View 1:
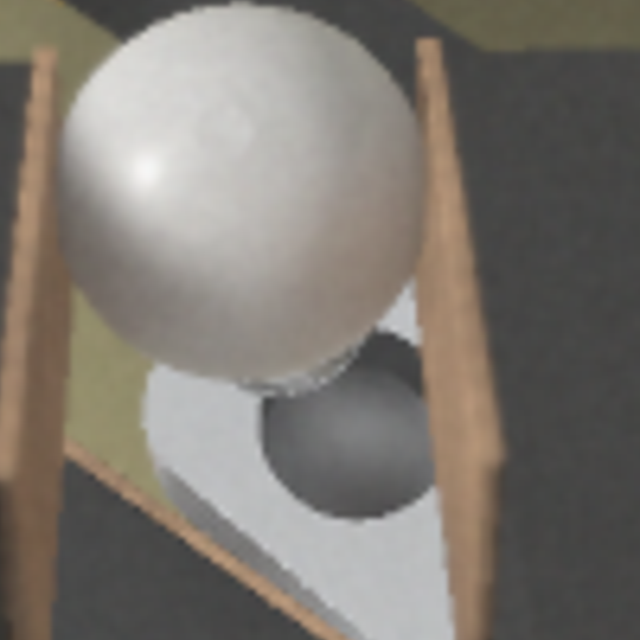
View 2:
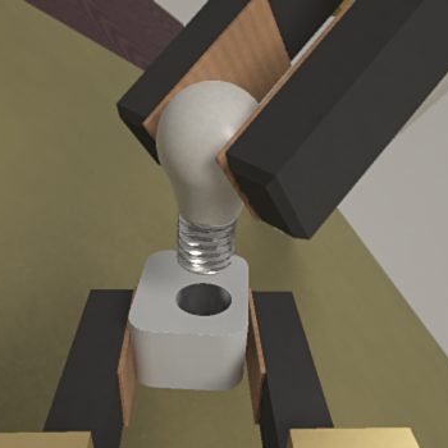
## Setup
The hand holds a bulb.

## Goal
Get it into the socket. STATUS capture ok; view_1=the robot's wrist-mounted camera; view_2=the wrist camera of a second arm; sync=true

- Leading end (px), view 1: (278, 308)
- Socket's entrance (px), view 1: (356, 421)
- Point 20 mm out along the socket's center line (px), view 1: (369, 355)
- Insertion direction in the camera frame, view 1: [-0.05, 0.32, 0.95]
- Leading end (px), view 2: (204, 259)
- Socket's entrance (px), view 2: (203, 298)
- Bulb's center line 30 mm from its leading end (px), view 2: (216, 113)
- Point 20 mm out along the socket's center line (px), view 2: (205, 223)
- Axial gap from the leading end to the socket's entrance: 1.51 cm
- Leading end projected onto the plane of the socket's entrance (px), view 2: (203, 316)
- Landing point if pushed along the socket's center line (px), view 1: (277, 362)
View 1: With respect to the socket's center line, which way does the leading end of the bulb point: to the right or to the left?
Right
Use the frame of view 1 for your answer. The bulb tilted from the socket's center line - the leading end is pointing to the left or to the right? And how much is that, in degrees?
Right, 4.9 deg
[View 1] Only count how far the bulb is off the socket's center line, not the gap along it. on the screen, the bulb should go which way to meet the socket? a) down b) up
a
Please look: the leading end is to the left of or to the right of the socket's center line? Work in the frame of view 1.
Left
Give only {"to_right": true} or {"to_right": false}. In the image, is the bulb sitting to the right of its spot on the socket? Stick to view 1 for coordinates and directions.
{"to_right": false}
